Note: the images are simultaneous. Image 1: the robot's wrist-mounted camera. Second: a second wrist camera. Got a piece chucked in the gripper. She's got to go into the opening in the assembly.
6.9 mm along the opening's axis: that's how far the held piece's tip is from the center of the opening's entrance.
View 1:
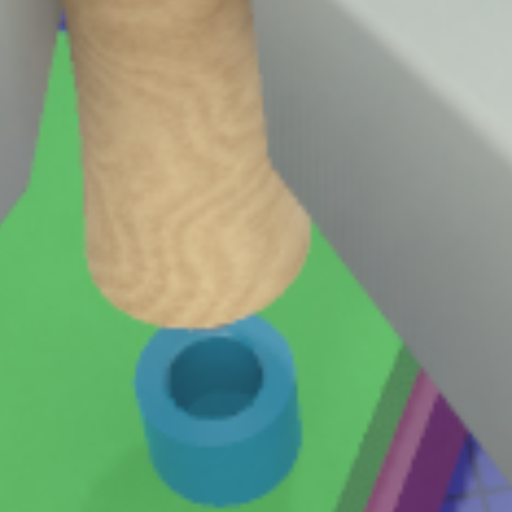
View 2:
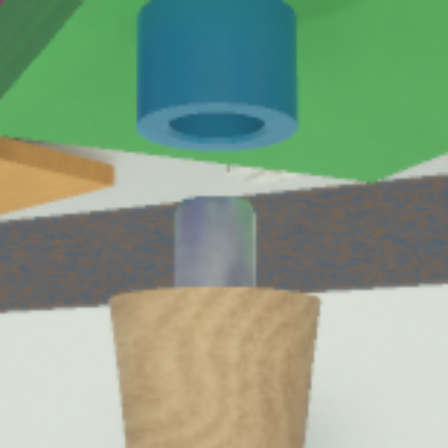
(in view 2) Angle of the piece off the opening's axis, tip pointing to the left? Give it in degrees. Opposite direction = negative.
0

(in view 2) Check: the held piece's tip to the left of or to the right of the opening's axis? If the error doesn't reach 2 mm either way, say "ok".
ok

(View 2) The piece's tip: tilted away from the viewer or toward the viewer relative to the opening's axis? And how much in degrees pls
1° toward

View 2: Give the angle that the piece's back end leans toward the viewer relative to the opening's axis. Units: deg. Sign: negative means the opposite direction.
-1

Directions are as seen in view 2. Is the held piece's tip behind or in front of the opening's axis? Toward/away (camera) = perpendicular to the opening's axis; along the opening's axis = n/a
Behind
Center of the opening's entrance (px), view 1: (214, 374)
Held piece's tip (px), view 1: (208, 301)
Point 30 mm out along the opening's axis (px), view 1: (182, 185)
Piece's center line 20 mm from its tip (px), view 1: (187, 170)
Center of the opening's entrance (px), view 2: (216, 128)
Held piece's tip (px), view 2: (214, 203)
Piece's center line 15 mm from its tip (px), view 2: (215, 343)
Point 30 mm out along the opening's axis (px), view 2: (216, 420)
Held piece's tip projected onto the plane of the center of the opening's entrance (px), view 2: (214, 140)
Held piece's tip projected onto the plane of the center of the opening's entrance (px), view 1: (215, 340)
